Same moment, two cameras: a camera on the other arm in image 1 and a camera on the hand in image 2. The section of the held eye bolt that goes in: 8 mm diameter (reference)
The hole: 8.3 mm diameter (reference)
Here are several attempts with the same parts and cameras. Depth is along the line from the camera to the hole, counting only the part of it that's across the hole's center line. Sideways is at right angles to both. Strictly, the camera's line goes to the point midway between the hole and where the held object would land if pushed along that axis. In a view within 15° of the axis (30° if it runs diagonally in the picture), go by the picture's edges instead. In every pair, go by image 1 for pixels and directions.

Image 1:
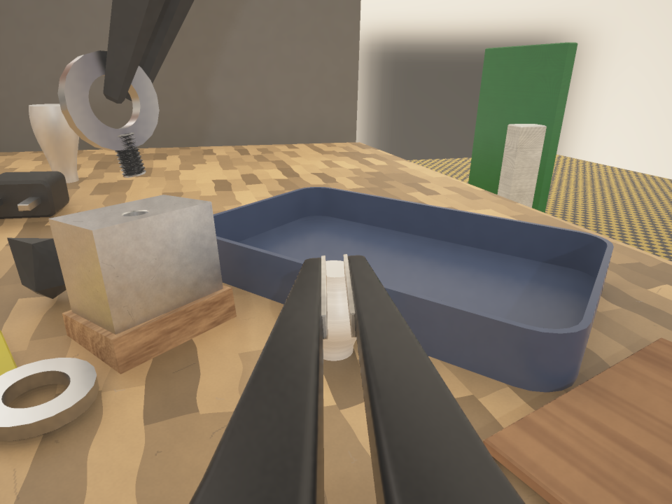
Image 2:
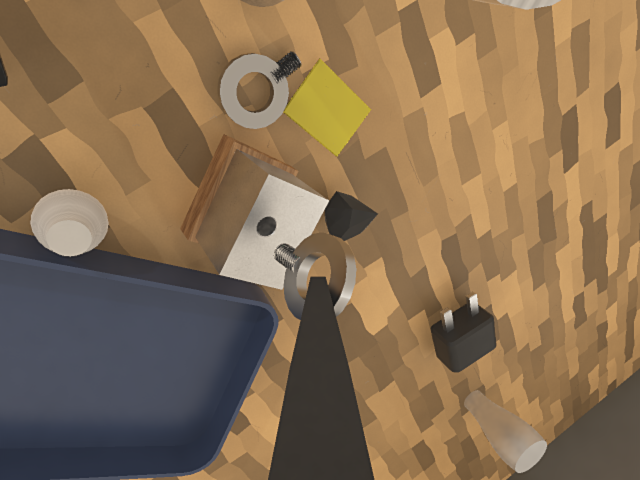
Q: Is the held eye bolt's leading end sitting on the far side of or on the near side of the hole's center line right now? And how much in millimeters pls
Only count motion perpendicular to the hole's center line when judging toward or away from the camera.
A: far side, 5.1 mm
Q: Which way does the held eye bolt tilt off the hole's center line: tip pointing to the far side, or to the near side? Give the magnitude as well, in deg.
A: far side, 1.0 deg
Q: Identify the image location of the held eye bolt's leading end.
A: x=135, y=175
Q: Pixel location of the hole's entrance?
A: x=135, y=213
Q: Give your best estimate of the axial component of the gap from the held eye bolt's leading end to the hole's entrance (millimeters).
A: 12.1 mm

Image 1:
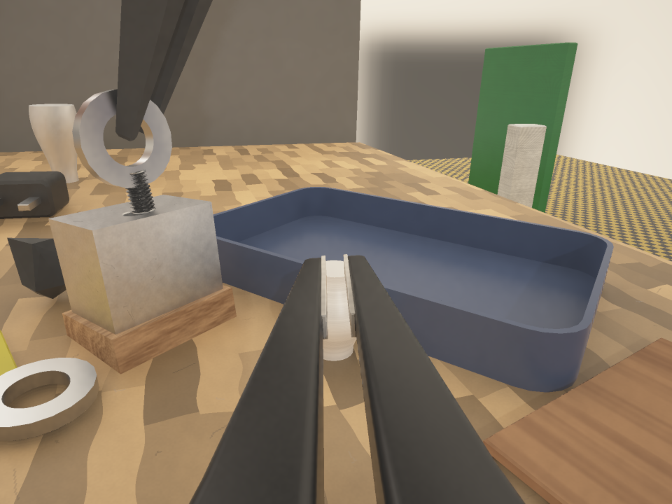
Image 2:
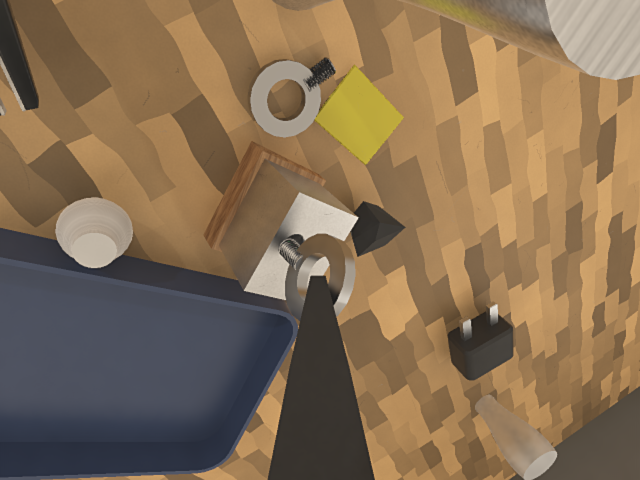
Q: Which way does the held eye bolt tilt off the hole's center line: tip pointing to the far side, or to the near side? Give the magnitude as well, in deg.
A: far side, 1.7 deg
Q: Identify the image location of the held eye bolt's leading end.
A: x=144, y=211
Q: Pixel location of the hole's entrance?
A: x=135, y=213
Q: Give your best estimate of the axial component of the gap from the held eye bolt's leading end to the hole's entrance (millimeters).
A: 0.4 mm

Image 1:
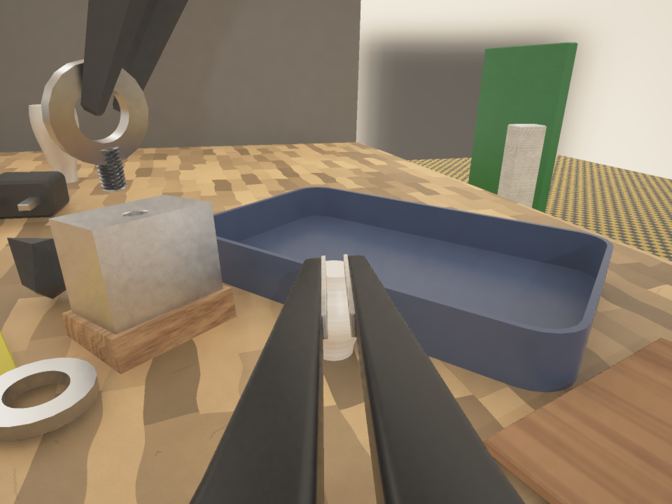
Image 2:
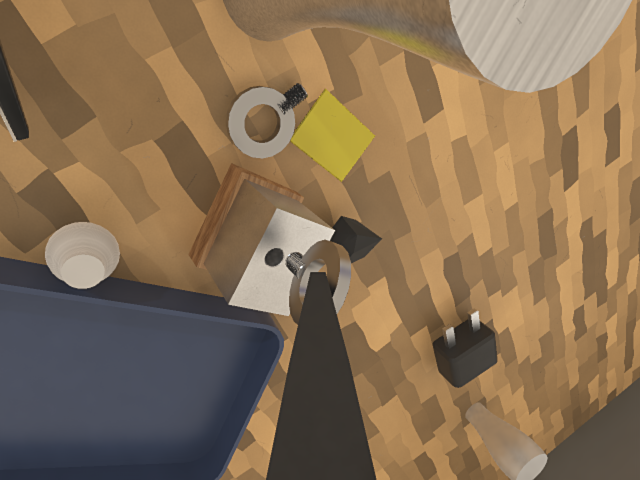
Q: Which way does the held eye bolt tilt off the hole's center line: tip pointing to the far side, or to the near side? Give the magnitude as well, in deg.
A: far side, 11.7 deg
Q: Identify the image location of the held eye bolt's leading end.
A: x=114, y=187
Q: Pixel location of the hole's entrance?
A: x=135, y=213
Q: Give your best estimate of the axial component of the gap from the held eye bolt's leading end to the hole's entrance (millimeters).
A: 9.2 mm

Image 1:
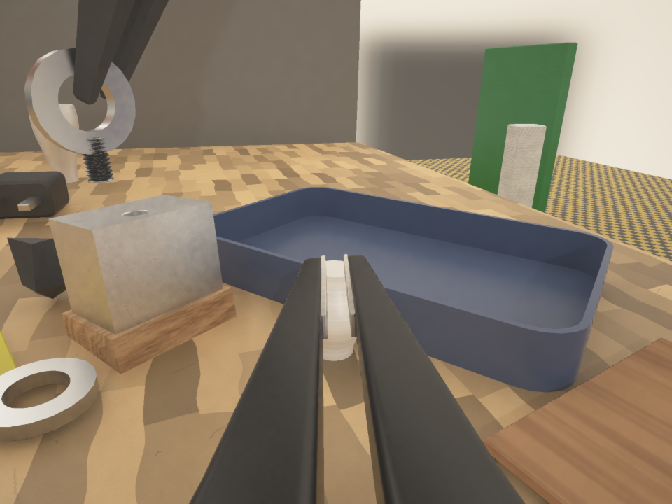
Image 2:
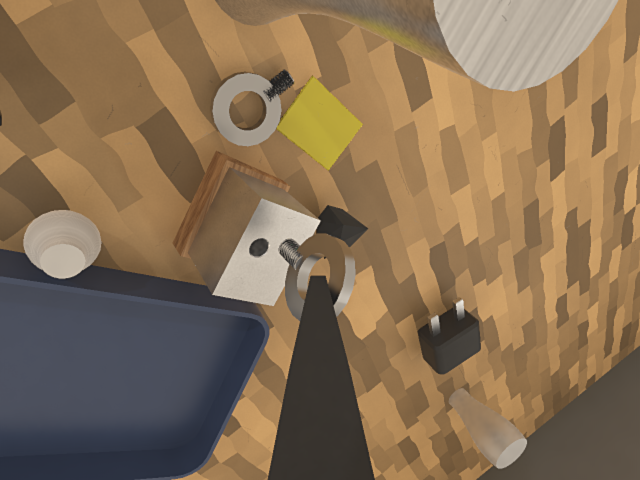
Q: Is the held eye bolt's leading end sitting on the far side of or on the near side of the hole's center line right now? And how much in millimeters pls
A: near side, 0.9 mm
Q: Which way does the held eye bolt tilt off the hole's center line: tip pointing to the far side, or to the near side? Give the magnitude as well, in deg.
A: far side, 2.5 deg
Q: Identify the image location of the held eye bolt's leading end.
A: x=101, y=181
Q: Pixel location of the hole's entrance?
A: x=135, y=213
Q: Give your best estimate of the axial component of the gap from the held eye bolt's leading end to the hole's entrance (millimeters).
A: 12.1 mm

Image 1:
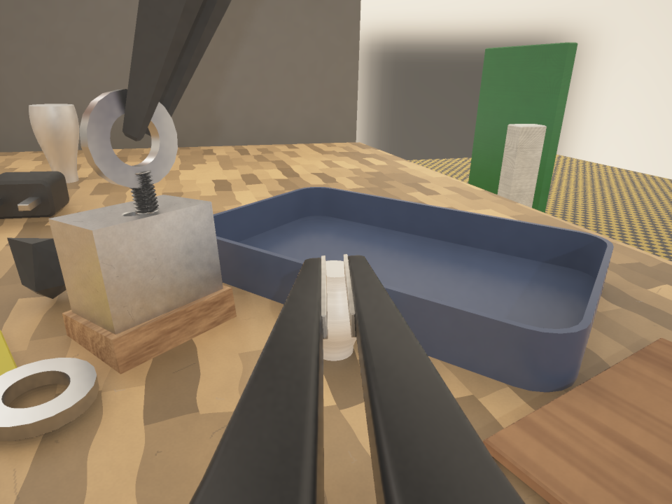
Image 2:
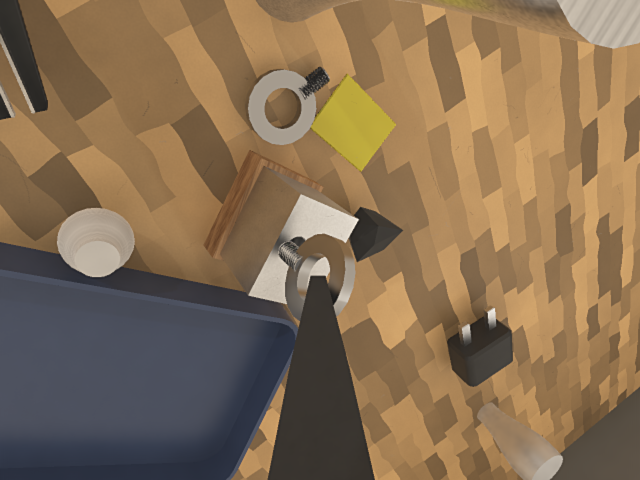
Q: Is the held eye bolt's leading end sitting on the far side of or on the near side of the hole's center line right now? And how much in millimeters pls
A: near side, 2.2 mm
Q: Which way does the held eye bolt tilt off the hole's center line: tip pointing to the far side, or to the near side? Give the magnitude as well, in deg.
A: far side, 1.5 deg
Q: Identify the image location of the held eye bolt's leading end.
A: x=147, y=211
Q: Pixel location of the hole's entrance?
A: x=135, y=213
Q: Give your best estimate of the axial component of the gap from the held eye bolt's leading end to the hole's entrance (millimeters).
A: 0.3 mm

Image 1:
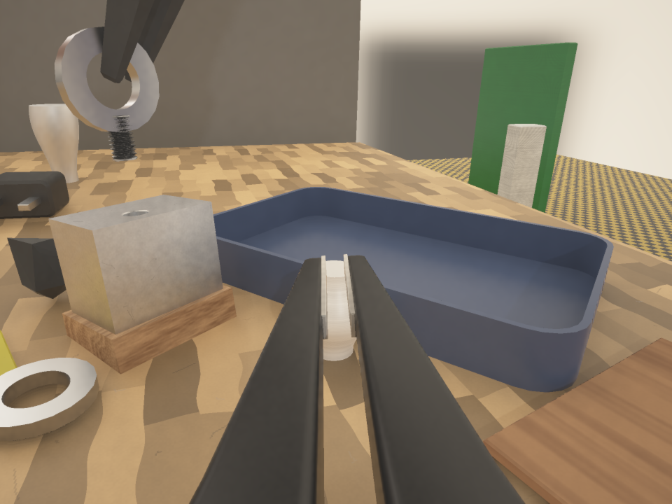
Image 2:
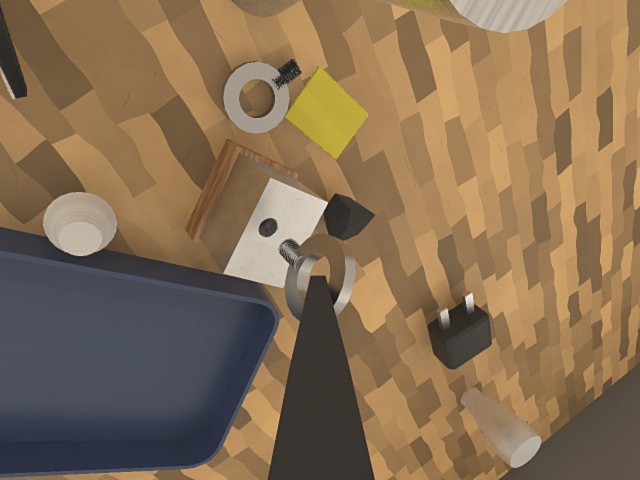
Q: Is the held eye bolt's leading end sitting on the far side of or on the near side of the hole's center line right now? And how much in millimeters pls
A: 0.0 mm
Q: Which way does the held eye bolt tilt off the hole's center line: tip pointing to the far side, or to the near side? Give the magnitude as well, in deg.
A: 0.0 deg
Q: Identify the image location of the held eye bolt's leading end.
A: x=125, y=159
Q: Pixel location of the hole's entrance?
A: x=135, y=213
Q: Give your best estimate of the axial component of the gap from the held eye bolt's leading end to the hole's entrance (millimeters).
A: 18.0 mm
